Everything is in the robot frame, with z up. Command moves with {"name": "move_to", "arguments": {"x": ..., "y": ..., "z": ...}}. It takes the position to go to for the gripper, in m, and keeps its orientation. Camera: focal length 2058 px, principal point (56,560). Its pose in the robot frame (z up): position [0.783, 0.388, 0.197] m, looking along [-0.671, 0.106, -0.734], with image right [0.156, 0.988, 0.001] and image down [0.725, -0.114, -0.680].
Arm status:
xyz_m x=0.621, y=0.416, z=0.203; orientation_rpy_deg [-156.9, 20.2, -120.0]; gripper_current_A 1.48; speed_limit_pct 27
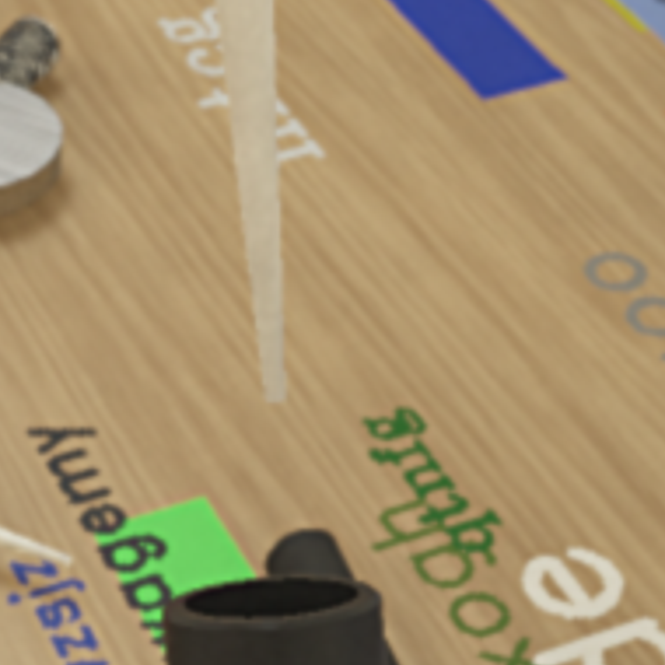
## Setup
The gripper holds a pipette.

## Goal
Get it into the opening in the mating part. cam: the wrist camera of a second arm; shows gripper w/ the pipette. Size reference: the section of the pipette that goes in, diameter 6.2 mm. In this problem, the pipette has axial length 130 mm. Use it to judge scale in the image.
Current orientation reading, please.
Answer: [-156.9, 20.2, -120.0]

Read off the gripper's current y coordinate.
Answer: 0.416 m

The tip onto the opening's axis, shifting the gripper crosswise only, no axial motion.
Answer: {"name": "move_to", "arguments": {"x": 0.622, "y": 0.415, "z": 0.204}}

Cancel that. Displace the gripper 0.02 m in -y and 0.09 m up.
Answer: {"name": "move_to", "arguments": {"x": 0.621, "y": 0.396, "z": 0.293}}
